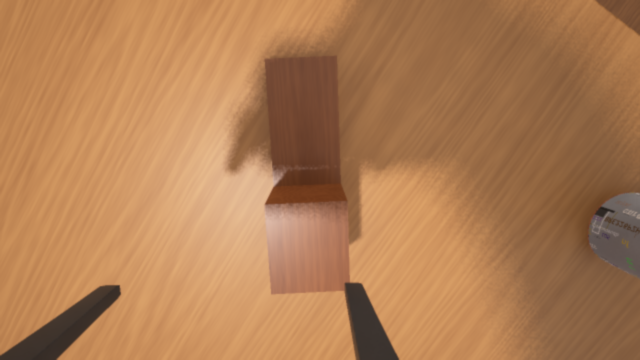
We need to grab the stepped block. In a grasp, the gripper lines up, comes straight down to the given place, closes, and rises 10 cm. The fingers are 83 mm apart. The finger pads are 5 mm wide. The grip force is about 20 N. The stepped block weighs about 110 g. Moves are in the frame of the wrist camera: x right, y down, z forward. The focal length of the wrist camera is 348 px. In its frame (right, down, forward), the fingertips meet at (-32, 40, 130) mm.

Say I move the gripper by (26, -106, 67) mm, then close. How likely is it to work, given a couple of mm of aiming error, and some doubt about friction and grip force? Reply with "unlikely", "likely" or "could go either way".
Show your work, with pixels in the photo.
Open fingertips: (234, 64) and (381, 64)
Their height above the table: 29 mm
Way in: clear.
Between the pads: nothing. They close 17 mm short of it.
Answer: unlikely
